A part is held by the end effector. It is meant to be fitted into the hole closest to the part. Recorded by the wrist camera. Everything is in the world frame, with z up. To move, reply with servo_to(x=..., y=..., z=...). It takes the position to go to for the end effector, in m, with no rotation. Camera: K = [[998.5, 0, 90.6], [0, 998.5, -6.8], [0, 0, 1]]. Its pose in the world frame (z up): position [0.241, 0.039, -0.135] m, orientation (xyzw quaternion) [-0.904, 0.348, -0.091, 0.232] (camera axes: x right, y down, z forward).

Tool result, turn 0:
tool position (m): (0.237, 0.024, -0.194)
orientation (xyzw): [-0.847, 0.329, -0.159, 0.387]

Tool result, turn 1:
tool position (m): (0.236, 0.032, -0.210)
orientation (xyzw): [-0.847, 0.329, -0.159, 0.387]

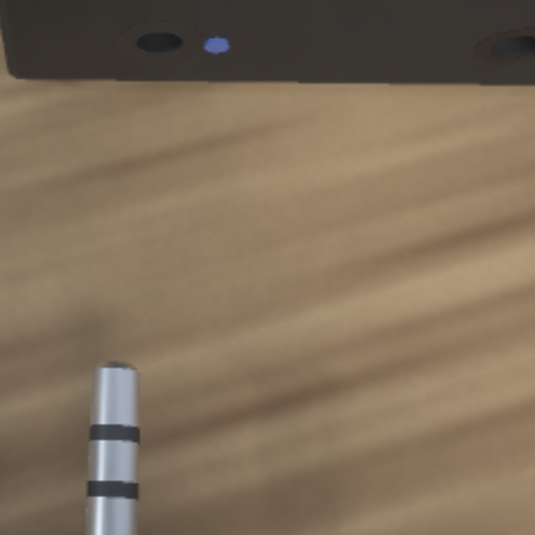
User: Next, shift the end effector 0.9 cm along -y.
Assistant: servo_to(x=0.236, y=0.023, z=-0.210)

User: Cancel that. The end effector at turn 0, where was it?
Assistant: (0.237, 0.024, -0.194)
